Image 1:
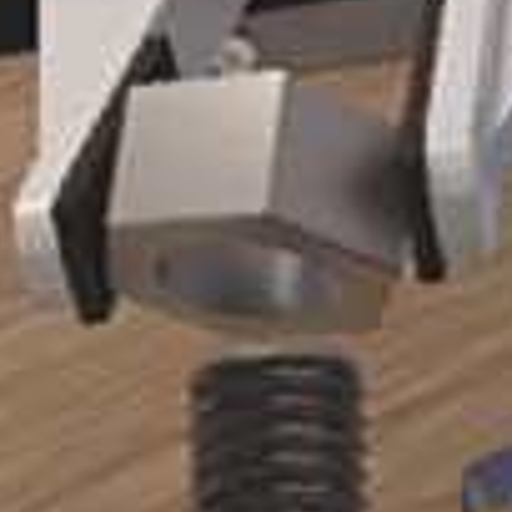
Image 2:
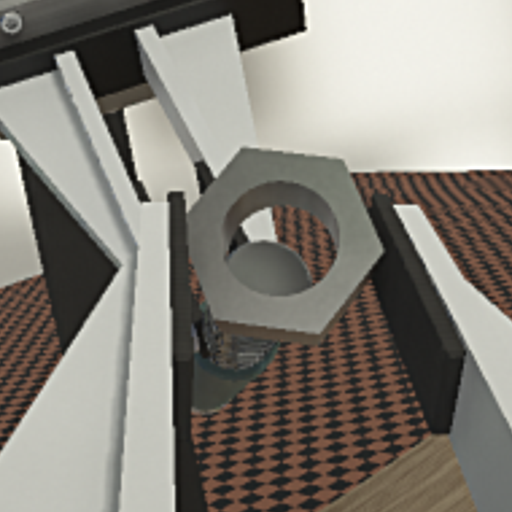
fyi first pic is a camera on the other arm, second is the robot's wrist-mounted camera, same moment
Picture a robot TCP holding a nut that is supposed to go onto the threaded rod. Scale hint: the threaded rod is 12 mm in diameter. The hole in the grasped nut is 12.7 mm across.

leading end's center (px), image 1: [246, 283]
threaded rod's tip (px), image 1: [275, 374]
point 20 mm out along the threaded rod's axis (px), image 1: [268, 110]
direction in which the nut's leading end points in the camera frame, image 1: [-0.16, 0.96, -0.25]
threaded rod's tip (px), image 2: [265, 285]
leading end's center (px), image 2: [282, 258]
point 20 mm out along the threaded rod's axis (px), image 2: [287, 249]
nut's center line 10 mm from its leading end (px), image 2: [280, 238]
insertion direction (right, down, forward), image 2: [-0.03, 0.40, 0.92]
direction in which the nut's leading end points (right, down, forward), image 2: [0.13, 0.41, 0.90]
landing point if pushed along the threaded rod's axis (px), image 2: [275, 268]
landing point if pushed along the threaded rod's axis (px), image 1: [248, 364]

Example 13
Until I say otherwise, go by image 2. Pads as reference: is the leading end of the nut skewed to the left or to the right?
right

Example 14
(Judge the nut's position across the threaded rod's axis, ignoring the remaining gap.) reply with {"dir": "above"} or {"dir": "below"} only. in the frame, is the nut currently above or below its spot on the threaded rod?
{"dir": "above"}

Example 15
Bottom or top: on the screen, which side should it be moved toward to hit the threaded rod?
bottom

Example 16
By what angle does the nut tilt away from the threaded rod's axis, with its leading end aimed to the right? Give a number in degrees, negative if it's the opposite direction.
9
